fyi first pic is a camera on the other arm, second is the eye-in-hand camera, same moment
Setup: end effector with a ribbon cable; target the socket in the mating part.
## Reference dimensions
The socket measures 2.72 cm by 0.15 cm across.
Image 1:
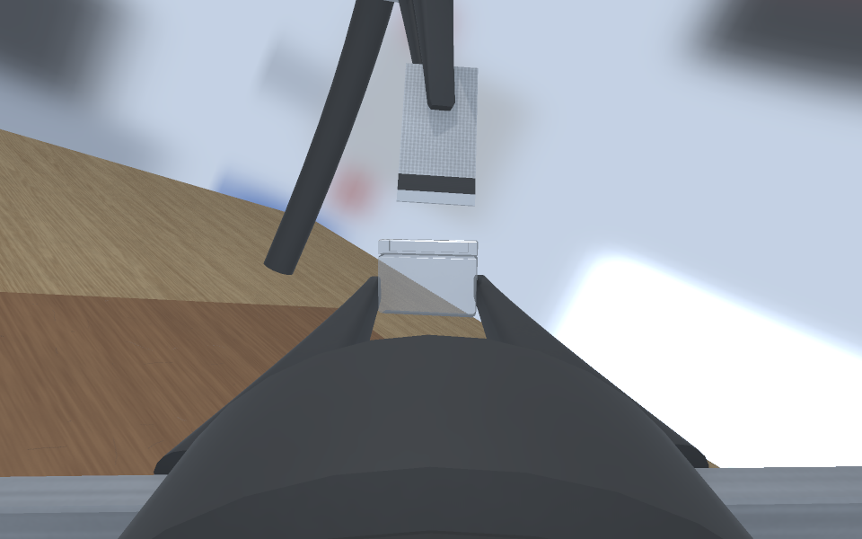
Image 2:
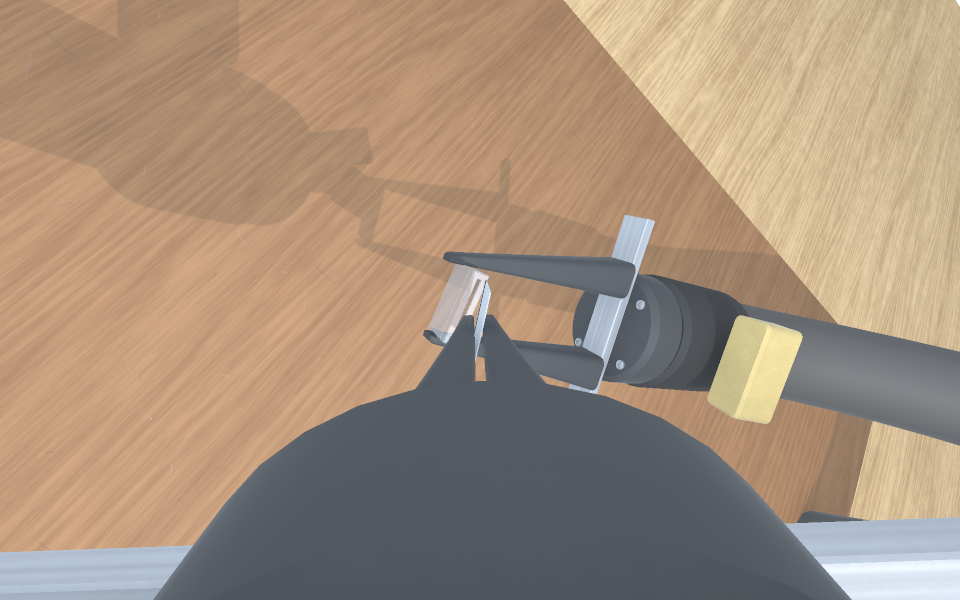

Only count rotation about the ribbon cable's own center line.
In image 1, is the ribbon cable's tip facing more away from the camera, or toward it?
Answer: Toward

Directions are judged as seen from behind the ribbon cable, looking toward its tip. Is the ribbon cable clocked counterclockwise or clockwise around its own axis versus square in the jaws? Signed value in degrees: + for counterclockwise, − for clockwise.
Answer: -15

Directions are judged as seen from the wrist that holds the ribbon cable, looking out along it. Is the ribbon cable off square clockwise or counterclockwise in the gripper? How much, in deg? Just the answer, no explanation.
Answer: Clockwise, 15°

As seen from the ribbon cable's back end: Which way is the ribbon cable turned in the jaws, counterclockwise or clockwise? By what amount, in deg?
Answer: Clockwise, 15°

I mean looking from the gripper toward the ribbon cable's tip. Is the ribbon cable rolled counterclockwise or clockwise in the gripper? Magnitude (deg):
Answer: Clockwise, 15°

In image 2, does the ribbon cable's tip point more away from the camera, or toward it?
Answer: Away
